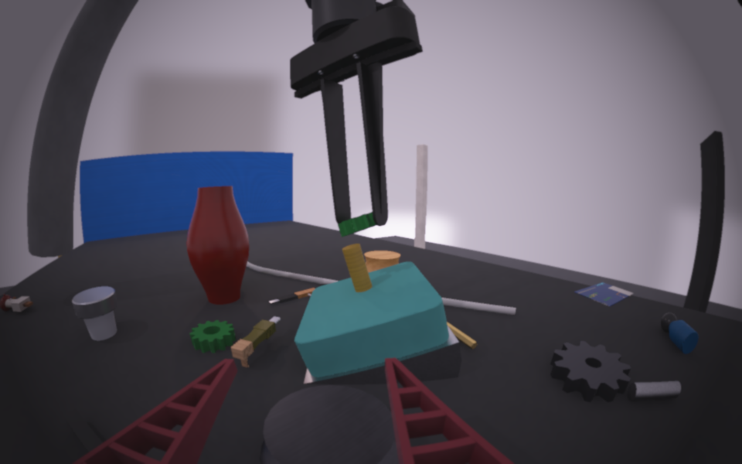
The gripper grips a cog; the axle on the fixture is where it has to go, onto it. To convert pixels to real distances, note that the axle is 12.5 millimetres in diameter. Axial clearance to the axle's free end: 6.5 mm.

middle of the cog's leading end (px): (363, 229)
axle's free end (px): (350, 246)
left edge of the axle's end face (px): (342, 249)
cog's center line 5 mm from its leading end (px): (361, 223)
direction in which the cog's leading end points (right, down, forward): [0.32, 0.95, 0.02]
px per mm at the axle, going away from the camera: 0.3
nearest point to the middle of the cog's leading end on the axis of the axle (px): (348, 237)
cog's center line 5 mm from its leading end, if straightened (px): (361, 222)
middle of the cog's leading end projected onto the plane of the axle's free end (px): (366, 238)

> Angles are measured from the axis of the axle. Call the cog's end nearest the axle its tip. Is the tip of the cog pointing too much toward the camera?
Yes

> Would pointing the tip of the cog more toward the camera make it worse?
Yes

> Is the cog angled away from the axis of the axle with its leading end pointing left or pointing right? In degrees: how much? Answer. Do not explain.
right, 2°

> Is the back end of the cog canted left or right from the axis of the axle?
left

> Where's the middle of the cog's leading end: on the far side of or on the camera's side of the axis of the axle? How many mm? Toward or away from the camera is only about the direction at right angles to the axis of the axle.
Hard to tell from this view: somewhere between 6 mm to the far side and 22 mm to the far side. A closer look or another angle would help.
